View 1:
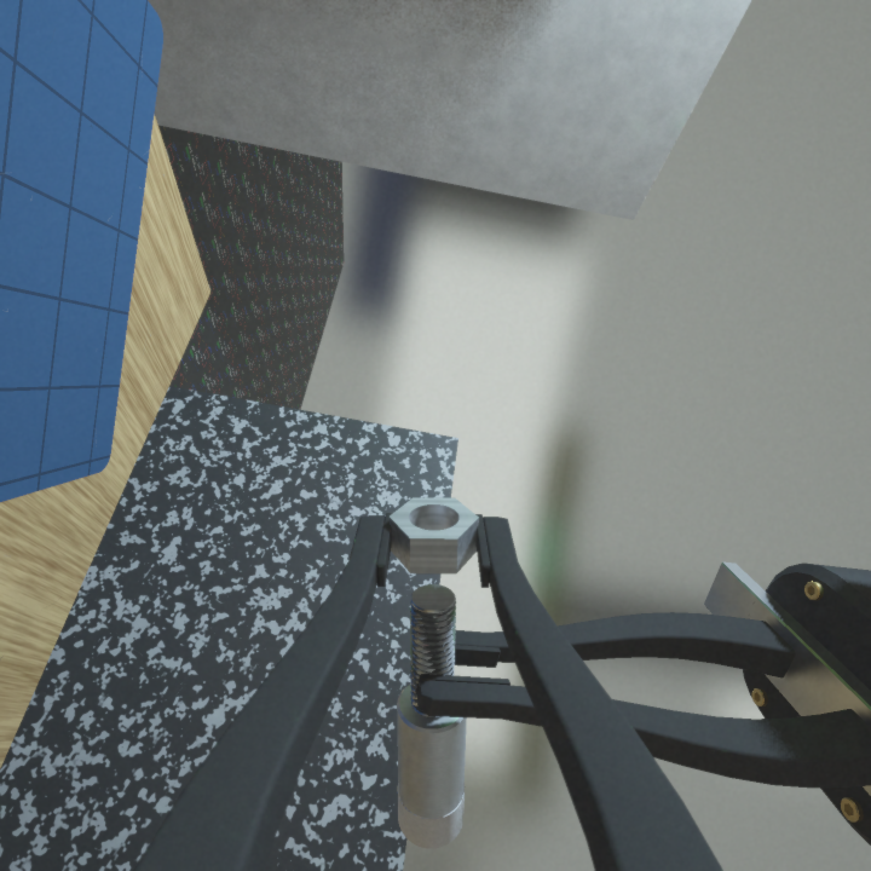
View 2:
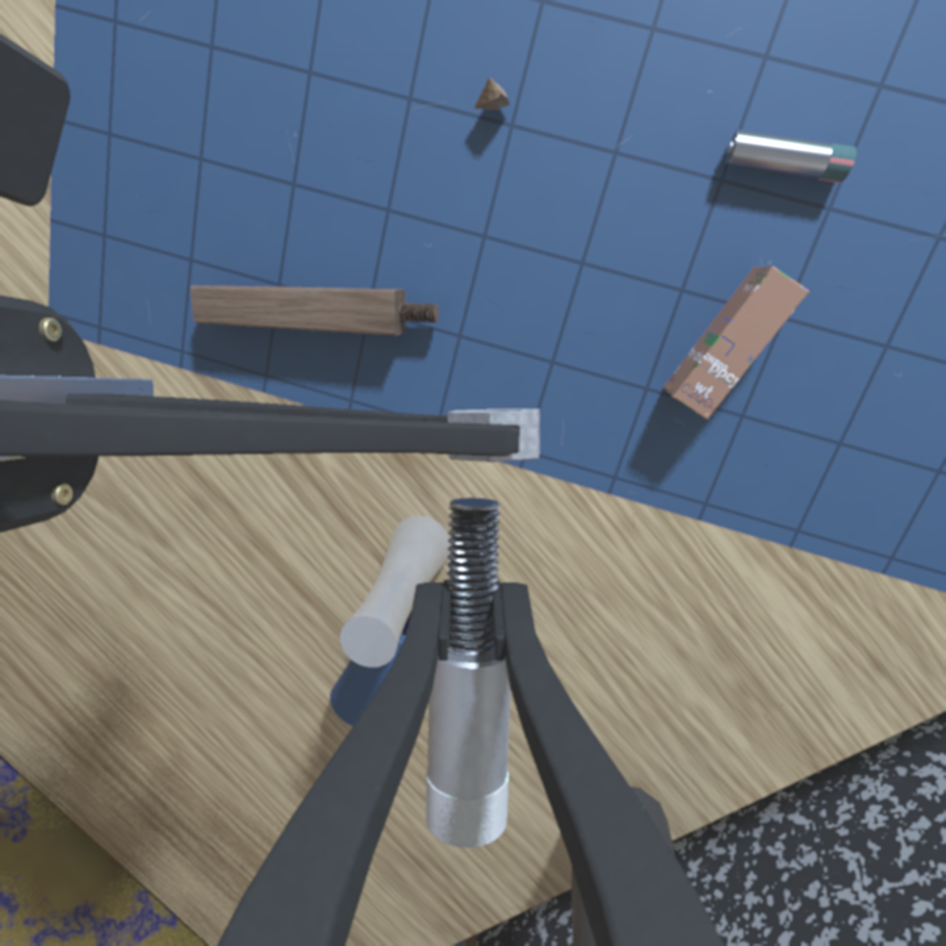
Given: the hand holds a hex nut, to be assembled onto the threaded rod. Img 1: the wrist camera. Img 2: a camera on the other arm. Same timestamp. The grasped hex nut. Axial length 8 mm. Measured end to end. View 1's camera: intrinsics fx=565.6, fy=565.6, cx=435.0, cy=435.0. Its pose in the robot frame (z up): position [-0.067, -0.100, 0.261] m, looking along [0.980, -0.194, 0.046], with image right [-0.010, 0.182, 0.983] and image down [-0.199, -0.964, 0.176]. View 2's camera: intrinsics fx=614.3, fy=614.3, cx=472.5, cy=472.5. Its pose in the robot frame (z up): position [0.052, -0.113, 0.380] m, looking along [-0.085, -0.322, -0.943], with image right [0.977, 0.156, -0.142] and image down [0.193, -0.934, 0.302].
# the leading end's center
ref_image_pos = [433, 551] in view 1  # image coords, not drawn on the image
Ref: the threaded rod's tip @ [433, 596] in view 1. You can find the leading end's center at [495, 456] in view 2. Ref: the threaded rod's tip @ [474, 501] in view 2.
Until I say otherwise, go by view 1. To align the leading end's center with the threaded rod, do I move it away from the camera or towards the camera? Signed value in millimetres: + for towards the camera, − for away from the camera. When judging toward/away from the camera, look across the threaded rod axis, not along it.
4
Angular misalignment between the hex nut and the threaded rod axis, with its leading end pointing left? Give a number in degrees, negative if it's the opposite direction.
0.1
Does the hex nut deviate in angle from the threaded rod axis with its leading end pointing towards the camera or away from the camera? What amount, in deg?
Away, 2.5°
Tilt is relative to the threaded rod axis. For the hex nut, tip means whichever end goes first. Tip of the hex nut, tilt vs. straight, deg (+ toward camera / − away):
-2.5°
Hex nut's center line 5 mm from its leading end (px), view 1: [433, 531]
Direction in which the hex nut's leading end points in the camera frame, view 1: [-0.01, 0.92, 0.39]
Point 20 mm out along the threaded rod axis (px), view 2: [477, 395]
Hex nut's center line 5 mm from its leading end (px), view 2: [495, 429]
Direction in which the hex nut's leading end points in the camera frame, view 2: [0.02, 0.99, 0.13]
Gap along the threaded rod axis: 9 mm
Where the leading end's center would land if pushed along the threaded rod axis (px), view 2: [494, 502]
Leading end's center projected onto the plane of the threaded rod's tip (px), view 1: [433, 586]
